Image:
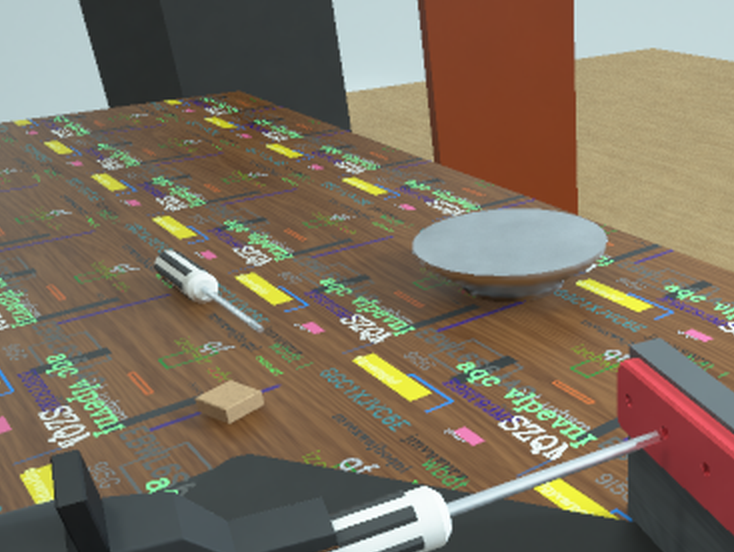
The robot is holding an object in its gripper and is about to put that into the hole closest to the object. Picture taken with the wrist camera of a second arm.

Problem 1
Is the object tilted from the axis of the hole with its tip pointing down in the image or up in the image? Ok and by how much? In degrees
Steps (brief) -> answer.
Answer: Tip at [657, 436]
50 mm back along its center line: [528, 482]
If it were straight, that would be at [525, 477]
The difference has a component of 5.9 px down in the image
At about 3.11 px/mm, that's 5.9 / 3.11 = 1.9 mm
Its back end leans asin(1.9 / 50) = 2° that way, so its tip points up in the image
So: Up, 2 deg

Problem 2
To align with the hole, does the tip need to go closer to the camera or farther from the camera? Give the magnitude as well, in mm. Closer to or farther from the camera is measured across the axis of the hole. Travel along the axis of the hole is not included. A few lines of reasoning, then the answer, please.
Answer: Tip at [657, 436], hole at [665, 432]
Gap along the axis ≈ 3.2 mm
Pushed straight in, it lands at [665, 434]
Its miss has a component of 0.2 px closer to the camera
Scale that way ≈ 1.32 px/mm
Offset = 0.2 / 1.32 = 0.2 mm
So: Farther, 0.2 mm

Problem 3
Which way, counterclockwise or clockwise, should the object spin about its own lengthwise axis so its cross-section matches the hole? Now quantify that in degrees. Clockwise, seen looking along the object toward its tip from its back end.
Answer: Can't tell exactly from this view: somewhere between 0 deg and 72 deg counterclockwise. A closer look or another angle would help.

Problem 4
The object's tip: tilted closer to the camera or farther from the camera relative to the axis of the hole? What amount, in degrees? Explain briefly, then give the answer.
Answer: If it were straight, the object would be seen about 63° from end-on
It's seen about 62° from end-on
Its back end leans 63 - 62 = 1° closer to the camera, so its tip points farther from the camera
So: Farther, 1 deg
